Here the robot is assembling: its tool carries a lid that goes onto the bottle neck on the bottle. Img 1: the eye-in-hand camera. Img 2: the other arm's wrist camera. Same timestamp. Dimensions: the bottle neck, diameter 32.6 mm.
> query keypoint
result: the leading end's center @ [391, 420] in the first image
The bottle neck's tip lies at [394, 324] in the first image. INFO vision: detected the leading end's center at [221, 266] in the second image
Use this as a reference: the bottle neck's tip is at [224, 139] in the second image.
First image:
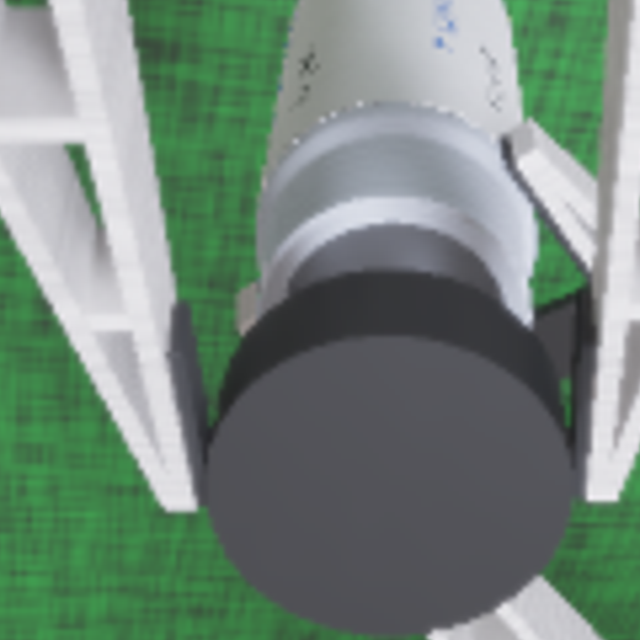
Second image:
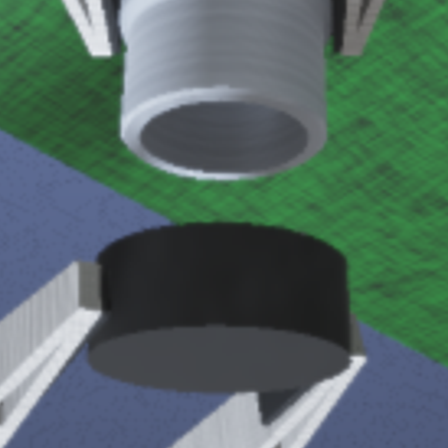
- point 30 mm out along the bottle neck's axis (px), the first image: [390, 470]
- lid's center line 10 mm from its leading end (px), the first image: [390, 473]
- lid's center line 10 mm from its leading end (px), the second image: [220, 335]
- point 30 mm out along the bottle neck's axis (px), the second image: [220, 331]
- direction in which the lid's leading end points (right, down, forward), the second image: [0.00, -0.84, 0.54]
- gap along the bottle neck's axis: 20.6 mm
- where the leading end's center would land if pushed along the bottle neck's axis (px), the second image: [224, 139]
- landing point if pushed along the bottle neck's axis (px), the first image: [394, 324]
